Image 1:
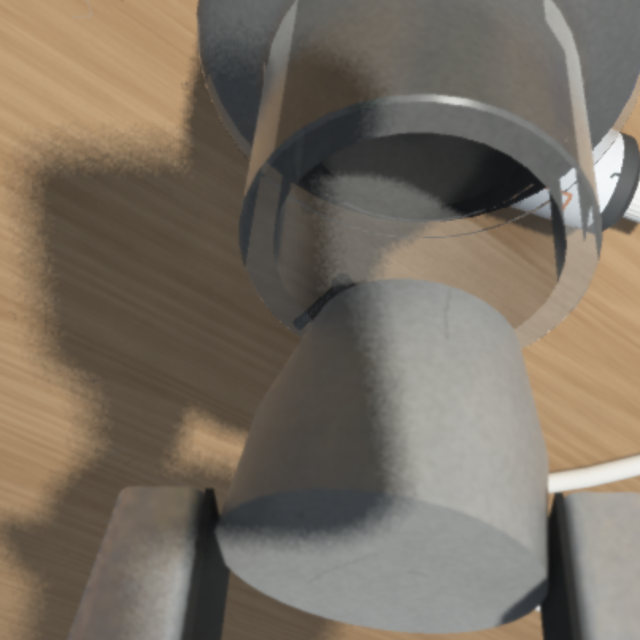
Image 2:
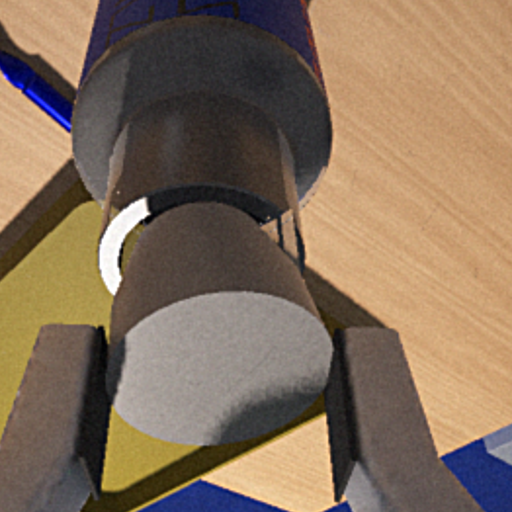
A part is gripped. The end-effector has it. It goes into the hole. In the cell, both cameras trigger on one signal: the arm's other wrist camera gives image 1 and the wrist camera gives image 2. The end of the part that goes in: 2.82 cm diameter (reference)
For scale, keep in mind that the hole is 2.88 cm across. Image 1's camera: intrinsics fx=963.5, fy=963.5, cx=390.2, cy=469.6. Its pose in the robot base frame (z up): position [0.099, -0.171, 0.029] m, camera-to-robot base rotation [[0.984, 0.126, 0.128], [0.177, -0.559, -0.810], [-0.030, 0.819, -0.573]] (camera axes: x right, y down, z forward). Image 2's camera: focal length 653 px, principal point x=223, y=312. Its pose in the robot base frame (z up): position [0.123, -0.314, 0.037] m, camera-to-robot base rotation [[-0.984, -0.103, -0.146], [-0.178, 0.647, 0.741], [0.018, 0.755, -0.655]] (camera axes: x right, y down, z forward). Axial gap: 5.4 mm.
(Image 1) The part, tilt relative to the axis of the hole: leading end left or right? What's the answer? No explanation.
right
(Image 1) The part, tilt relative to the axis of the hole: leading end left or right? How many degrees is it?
6.8° right
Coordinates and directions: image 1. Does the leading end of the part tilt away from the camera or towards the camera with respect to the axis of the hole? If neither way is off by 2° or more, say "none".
towards
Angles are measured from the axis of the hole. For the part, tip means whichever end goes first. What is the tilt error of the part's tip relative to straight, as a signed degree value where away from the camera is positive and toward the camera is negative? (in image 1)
-5.3°
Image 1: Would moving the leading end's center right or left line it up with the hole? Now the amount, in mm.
0.1 mm right
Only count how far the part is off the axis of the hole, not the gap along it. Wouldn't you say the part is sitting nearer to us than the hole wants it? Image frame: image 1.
No
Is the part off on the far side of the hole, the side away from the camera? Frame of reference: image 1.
Yes
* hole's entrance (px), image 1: x=419, y=257
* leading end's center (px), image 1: x=416, y=348
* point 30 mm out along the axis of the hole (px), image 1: x=414, y=514
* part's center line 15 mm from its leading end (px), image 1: x=395, y=476
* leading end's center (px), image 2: x=200, y=258
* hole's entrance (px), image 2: x=201, y=266
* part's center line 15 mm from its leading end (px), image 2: x=212, y=324
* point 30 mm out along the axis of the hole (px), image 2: x=201, y=417
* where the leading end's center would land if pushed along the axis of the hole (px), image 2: x=200, y=235
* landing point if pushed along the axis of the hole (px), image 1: x=417, y=310
